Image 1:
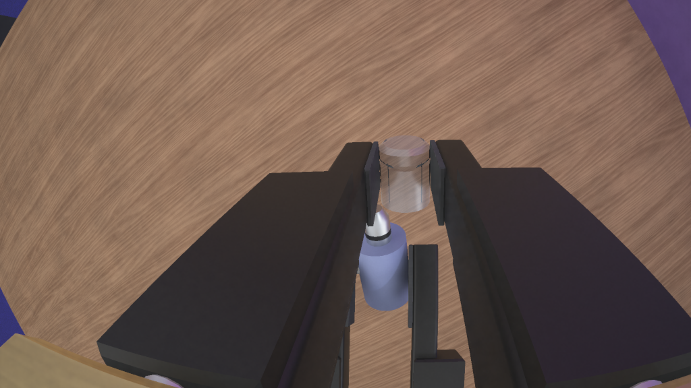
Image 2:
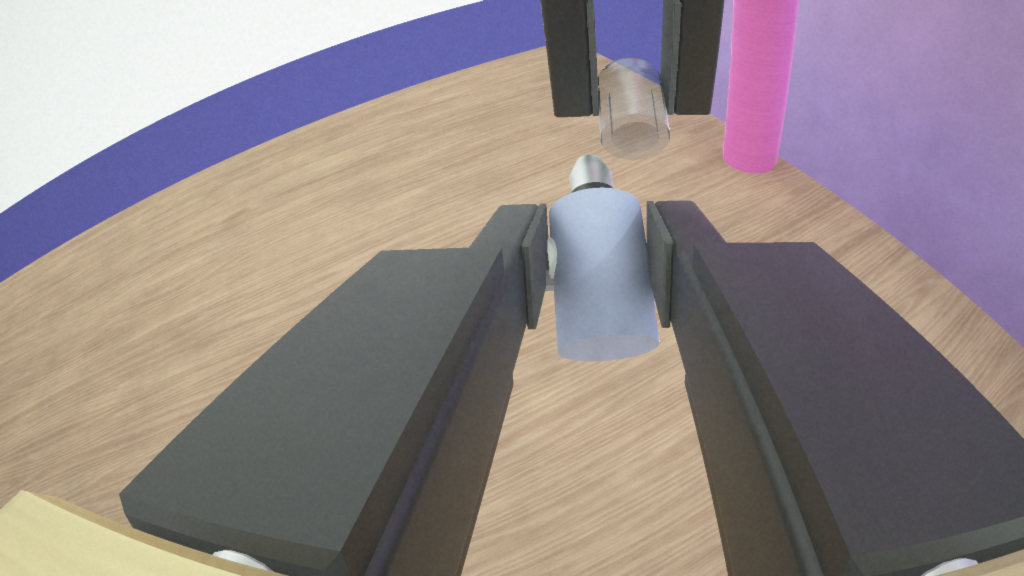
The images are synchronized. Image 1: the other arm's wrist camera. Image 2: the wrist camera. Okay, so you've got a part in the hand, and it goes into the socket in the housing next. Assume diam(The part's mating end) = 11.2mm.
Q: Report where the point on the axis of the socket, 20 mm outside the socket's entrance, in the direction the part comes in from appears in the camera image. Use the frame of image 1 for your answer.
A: (405, 242)
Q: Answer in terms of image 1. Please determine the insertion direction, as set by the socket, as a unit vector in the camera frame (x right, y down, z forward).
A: [-0.09, -0.89, -0.45]
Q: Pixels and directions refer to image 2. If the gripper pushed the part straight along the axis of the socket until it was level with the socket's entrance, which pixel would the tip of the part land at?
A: (588, 146)
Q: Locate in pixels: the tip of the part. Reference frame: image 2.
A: (588, 161)
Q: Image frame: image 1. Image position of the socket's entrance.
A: (405, 200)
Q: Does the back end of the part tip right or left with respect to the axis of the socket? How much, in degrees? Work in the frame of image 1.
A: right, 5°
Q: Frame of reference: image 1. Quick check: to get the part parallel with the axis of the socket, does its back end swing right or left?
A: left
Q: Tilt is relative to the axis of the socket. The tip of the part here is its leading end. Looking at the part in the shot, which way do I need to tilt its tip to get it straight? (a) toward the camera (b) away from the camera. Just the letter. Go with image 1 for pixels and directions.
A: b
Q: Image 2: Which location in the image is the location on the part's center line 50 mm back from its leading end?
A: (608, 344)
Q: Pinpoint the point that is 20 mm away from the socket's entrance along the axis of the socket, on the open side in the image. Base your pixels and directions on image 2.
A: (641, 198)
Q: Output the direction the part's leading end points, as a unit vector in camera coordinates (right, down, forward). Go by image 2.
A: [-0.04, -0.93, 0.37]
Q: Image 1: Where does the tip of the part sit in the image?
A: (374, 208)
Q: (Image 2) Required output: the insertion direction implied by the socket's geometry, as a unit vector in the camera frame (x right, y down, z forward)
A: [0.05, -0.90, 0.43]
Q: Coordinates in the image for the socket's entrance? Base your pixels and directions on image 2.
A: (635, 137)
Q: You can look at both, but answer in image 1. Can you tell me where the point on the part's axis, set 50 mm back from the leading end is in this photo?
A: (387, 291)
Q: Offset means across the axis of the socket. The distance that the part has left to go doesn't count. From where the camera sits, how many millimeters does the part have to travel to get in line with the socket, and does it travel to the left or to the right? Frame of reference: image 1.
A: 13 mm, to the right
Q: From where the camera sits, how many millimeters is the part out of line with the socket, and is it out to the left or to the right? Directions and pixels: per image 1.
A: 13 mm, to the left
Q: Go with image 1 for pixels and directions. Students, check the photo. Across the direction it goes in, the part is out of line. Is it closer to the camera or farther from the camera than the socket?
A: Farther
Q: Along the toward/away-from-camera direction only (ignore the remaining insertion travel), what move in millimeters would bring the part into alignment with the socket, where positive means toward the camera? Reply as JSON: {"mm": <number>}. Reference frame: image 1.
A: {"mm": 4}
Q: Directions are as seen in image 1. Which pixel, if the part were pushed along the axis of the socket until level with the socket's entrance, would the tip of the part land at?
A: (373, 197)
